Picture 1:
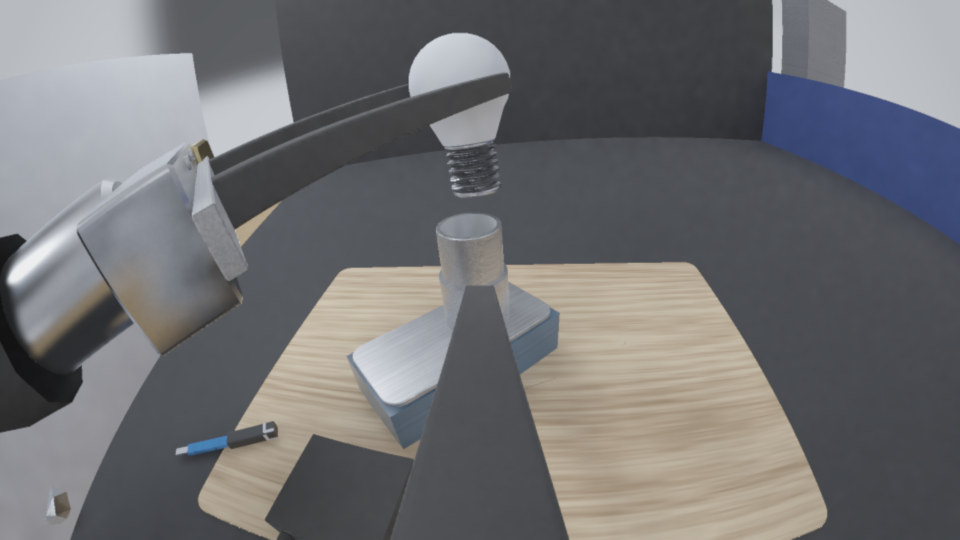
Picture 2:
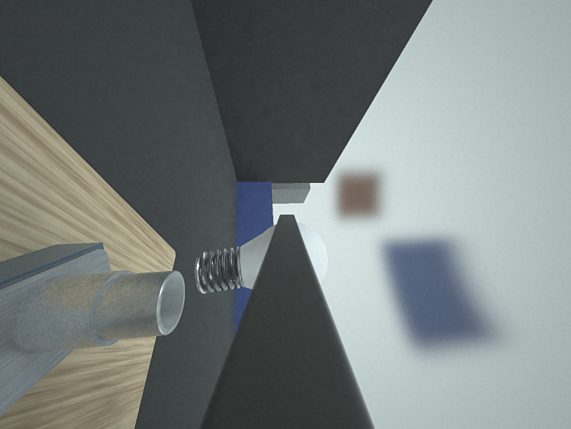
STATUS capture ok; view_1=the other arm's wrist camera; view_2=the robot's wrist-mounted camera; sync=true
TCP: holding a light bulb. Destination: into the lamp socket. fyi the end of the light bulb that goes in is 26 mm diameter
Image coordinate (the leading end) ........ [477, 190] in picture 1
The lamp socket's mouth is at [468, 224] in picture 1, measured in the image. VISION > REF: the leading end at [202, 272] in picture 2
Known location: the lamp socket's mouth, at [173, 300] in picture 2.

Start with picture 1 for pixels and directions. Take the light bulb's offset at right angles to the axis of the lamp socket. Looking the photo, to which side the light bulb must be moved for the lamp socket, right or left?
Left

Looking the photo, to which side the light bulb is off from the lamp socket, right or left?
Right

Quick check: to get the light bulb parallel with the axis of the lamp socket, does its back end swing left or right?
right

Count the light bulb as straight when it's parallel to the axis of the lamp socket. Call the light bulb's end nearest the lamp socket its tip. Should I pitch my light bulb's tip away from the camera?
Yes.

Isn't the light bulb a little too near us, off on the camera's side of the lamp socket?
No

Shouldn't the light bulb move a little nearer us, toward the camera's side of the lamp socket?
Yes
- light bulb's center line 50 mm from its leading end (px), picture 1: [461, 93]
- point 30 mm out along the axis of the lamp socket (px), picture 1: [462, 165]
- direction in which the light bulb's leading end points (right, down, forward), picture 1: [0.15, 0.89, 0.44]
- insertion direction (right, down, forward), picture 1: [0.08, 0.85, 0.51]
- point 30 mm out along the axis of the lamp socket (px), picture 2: [228, 295]
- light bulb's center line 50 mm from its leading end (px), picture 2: [280, 260]
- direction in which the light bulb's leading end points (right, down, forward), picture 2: [-0.98, 0.14, -0.11]
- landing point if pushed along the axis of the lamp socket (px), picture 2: [181, 274]
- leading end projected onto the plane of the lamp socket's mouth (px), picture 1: [478, 212]

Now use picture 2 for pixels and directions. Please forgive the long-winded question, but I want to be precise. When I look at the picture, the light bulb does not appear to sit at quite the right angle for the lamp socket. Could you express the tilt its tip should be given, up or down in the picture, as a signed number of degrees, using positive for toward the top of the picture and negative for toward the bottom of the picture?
+5°

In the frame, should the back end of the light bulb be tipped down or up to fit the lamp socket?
down
